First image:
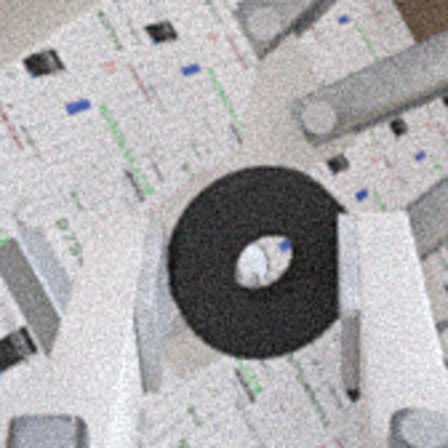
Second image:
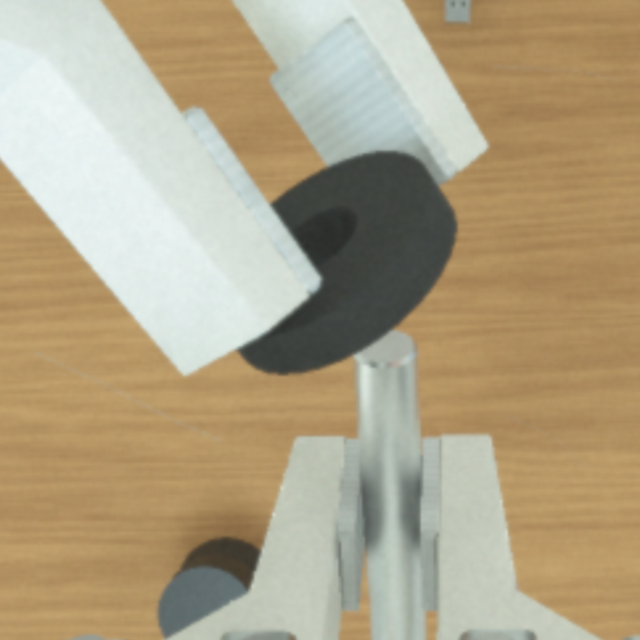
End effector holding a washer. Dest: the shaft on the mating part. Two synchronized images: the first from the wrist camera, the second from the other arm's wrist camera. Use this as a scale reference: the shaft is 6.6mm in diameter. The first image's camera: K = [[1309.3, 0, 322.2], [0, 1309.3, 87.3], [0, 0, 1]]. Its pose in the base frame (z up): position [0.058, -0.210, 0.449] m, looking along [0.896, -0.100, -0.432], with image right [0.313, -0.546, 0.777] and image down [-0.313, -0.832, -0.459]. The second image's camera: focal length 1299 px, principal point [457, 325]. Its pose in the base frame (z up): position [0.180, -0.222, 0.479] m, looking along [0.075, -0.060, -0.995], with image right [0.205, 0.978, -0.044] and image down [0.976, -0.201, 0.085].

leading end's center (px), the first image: [258, 254]
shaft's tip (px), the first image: [159, 296]
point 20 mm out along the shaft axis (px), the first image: [137, 304]
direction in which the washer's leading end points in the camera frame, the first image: [-0.33, -0.25, 0.91]
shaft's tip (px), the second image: [385, 345]
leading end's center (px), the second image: [346, 279]
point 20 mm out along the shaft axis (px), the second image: [376, 164]
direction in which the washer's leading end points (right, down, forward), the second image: [0.48, 0.67, 0.57]
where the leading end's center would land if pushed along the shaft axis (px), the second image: [356, 433]
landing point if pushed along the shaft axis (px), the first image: [264, 252]
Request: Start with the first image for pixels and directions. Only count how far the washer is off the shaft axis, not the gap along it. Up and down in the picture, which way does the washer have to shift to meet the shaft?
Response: Down
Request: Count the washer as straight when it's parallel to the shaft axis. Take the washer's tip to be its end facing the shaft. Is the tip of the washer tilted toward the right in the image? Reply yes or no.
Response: no
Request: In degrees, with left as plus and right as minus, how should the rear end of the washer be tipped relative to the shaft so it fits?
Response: +19°
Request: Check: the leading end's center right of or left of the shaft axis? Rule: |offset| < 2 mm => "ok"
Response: right
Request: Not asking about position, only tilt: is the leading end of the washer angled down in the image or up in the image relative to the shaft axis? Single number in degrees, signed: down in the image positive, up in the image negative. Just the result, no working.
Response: -21
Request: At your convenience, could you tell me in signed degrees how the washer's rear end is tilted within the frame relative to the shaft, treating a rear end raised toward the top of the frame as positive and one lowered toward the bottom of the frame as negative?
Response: -21°
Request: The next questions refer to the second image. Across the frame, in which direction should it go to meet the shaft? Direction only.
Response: right
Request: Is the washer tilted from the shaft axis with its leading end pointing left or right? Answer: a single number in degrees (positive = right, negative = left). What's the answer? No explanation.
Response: 29
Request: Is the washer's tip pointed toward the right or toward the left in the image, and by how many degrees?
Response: Toward the right, 29°
